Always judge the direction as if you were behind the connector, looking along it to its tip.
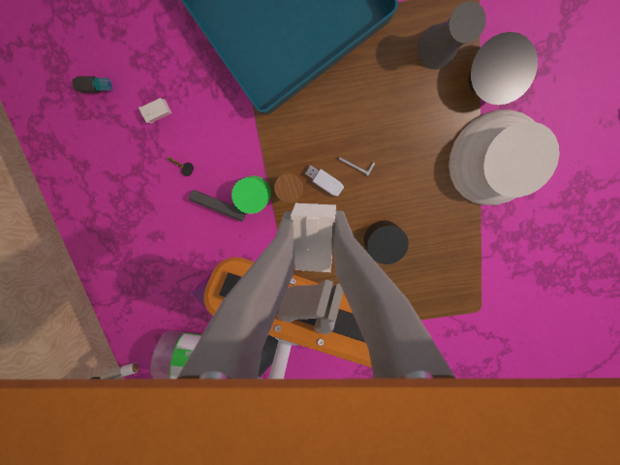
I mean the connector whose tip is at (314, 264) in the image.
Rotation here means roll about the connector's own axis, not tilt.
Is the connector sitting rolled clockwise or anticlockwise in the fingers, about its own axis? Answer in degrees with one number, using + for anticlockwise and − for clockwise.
-7
